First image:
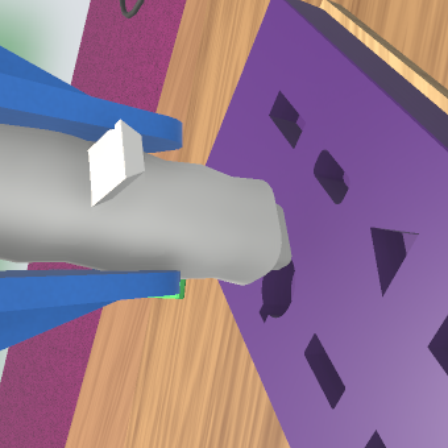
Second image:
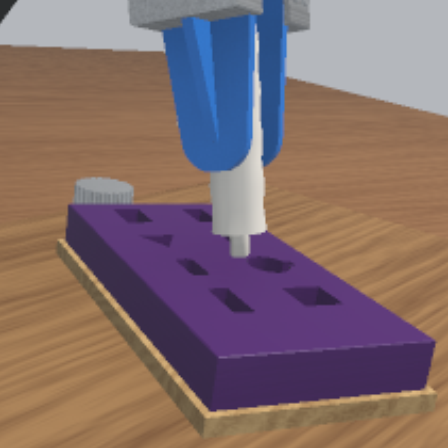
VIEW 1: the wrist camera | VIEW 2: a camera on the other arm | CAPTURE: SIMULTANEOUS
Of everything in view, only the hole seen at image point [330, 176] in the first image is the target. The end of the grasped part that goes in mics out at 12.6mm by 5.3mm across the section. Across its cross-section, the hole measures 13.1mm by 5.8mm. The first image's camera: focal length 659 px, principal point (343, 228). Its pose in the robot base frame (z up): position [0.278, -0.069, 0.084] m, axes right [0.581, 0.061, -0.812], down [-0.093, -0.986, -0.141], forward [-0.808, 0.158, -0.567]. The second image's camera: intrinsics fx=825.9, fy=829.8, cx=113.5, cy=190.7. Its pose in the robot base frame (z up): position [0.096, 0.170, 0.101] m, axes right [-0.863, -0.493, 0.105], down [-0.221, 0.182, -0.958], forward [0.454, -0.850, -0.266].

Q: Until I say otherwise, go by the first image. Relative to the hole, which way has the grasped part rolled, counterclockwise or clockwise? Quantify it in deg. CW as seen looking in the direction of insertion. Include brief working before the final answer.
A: Across its tip, its midline runs from (273, 208) to (283, 266)
Matched to the hole, that would run from (264, 218) to (294, 256)
So it's rolled about 30° clockwise
Answer: clockwise, 30°
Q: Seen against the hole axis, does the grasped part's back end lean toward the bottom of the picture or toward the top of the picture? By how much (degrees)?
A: up, 2°
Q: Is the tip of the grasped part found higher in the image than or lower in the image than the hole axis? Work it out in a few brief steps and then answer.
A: Tip at (278, 237), hole at (330, 176)
Gap along the axis ≈ 4.3 mm
Pushed straight in, it lands at (298, 240)
Its miss has a component of 68.9 px toward the bottom of the picture
Scale that way ≈ 5.33 px/mm
Offset = 68.9 / 5.33 = 12.9 mm
Answer: lower
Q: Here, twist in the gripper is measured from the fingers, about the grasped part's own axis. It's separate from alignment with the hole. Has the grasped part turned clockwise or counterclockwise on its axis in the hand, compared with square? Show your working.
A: Across its tip, its midline runs from (273, 208) to (283, 266)
Square in the fingers, that would run from (281, 206) to (275, 268)
So it's rolled about 22° counterclockwise
Answer: counterclockwise
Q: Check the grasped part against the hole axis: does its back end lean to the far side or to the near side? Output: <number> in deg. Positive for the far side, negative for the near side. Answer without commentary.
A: -12
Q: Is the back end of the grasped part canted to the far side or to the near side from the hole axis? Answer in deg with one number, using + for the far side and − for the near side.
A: -12
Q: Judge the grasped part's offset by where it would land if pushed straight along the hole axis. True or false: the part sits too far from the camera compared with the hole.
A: True
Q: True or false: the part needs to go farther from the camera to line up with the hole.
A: False
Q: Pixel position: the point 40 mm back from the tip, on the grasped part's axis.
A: (72, 200)
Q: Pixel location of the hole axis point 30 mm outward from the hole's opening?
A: (173, 140)
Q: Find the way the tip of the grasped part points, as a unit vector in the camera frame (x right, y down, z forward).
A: [0.68, 0.14, 0.72]
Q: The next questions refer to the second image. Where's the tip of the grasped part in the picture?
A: (240, 252)
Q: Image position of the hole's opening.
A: (192, 266)
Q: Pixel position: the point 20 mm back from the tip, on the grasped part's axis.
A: (237, 184)
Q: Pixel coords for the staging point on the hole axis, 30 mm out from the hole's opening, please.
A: (206, 166)
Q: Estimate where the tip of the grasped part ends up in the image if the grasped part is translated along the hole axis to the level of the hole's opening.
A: (238, 265)
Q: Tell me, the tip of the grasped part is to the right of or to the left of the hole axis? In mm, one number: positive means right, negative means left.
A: +13.1
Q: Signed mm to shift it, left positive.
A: 13.1 mm
